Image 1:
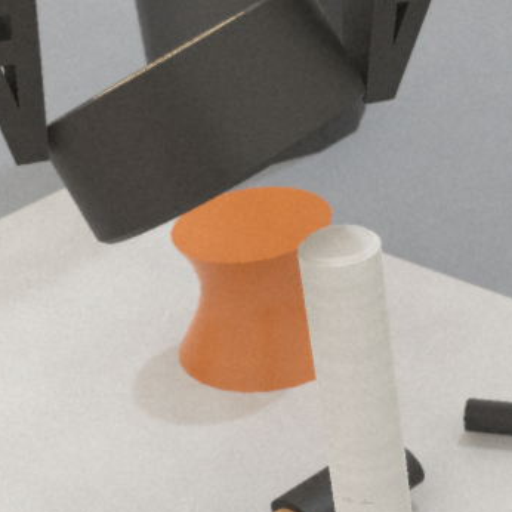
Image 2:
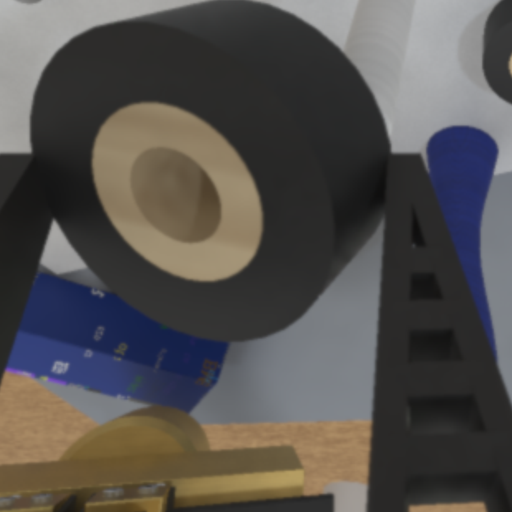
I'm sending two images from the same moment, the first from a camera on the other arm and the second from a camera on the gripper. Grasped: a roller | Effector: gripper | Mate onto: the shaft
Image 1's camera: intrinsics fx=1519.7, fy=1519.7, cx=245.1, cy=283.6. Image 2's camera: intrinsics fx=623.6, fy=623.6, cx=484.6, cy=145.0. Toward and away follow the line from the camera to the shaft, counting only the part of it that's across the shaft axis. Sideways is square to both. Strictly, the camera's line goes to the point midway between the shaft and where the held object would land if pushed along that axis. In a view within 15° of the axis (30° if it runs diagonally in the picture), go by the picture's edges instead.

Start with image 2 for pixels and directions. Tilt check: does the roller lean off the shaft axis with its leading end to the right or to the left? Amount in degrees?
Right, 22°

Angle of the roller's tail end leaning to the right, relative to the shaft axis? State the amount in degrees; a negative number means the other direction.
-22

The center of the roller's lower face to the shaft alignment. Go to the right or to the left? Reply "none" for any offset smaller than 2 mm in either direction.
Right

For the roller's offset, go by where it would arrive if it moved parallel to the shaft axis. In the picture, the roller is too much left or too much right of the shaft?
Too much left

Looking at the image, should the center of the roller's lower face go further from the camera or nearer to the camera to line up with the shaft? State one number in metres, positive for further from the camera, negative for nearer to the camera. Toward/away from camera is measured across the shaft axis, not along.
+0.0025

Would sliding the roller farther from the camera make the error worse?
No

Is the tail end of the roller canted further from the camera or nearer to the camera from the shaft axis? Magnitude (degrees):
Nearer, 16°

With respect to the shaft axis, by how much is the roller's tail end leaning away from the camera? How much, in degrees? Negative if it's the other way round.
-16
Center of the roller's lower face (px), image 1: (233, 168)
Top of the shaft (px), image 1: (338, 240)
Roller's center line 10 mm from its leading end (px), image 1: (189, 91)
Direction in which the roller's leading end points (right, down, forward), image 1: [0.49, 0.85, 0.17]
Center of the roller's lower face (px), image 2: (261, 143)
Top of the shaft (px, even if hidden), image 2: (356, 129)
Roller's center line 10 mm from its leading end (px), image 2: (205, 177)
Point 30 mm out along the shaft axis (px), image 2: (307, 329)
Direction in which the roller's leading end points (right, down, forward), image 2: [0.26, -0.36, 0.90]
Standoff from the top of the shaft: 0.0094 m
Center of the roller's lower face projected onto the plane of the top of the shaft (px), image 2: (281, 92)
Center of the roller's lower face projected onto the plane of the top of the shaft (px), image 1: (245, 242)
